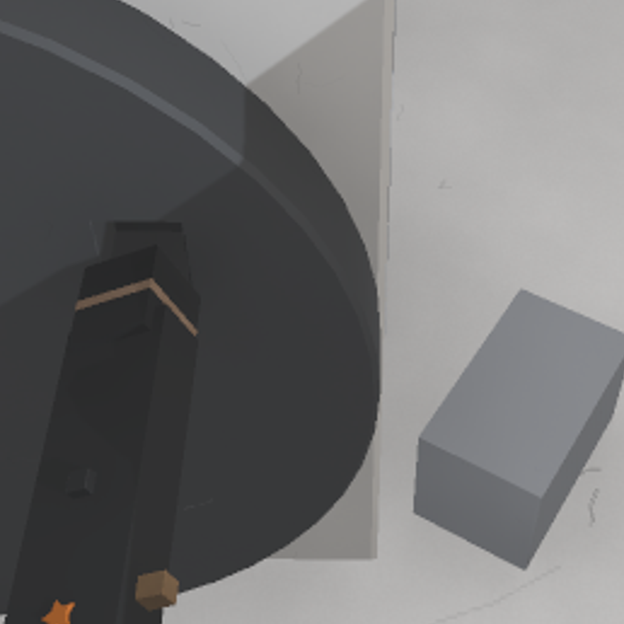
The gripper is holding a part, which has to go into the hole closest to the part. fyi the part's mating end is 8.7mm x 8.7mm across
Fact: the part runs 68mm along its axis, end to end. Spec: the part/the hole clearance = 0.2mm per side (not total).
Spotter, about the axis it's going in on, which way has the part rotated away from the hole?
Counterclockwise
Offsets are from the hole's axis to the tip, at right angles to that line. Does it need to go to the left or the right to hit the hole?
left
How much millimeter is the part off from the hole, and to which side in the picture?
1 mm to the right
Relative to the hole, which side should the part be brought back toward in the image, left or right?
Left
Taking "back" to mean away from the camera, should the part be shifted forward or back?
forward
